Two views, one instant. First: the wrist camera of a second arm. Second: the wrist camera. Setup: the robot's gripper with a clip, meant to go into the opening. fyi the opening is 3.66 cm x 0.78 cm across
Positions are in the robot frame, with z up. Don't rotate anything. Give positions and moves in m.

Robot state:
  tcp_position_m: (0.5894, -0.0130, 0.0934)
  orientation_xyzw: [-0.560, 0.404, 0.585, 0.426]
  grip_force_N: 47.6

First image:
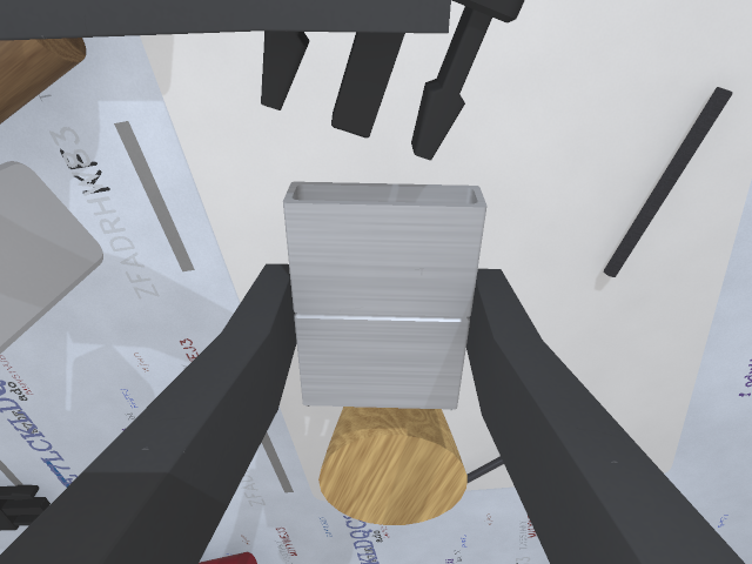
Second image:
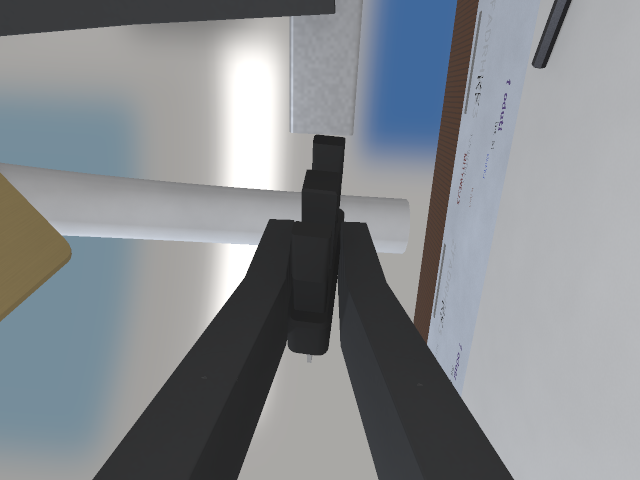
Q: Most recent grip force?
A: 47.6 N

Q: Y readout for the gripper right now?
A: -0.0130 m
